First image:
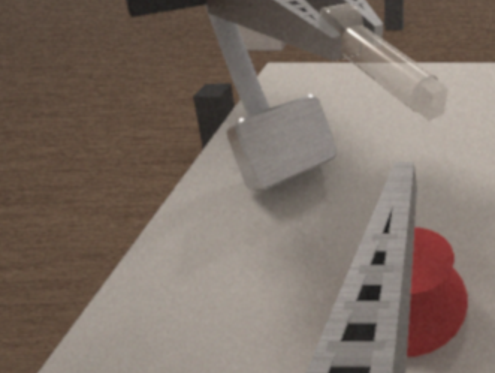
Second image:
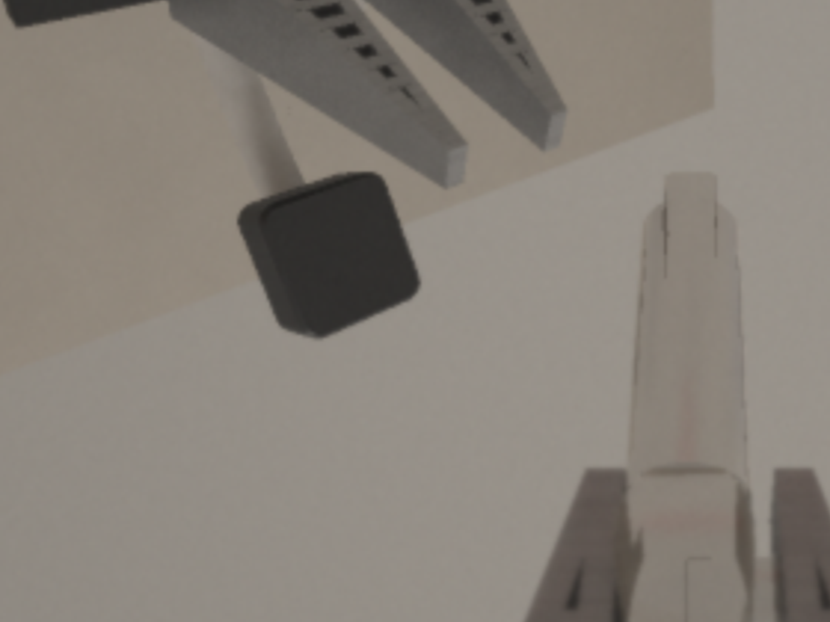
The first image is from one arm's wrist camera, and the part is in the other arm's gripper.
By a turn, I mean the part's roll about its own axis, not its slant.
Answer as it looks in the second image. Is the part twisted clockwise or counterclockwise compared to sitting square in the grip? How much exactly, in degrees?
1 degree counterclockwise
